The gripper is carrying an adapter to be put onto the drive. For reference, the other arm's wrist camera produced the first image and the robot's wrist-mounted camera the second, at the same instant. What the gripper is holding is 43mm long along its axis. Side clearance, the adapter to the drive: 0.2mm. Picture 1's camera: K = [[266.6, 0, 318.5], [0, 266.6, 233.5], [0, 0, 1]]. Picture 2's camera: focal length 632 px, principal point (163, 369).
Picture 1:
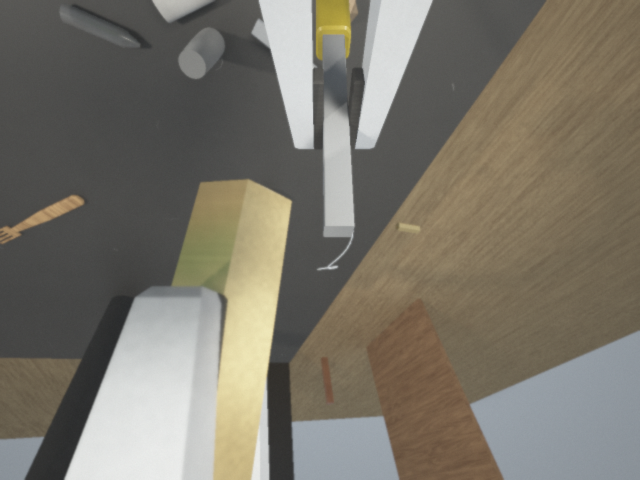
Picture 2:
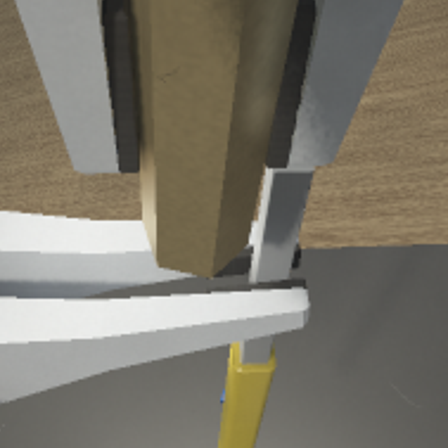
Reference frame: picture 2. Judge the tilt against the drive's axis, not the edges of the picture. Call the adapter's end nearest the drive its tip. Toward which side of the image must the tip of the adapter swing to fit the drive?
Right
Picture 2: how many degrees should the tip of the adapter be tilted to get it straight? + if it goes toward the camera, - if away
+5°
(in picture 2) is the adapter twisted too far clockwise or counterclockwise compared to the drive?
counterclockwise
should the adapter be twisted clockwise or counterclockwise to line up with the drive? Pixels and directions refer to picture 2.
clockwise
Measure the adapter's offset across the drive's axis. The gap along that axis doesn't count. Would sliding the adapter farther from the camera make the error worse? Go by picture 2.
No
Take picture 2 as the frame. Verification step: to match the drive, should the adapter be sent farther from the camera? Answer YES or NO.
YES
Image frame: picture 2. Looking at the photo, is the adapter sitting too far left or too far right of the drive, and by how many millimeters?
Too far left, 13 mm
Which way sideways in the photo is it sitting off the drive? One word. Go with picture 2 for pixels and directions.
left
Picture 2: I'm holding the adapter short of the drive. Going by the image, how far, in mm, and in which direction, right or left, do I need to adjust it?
13 mm, right
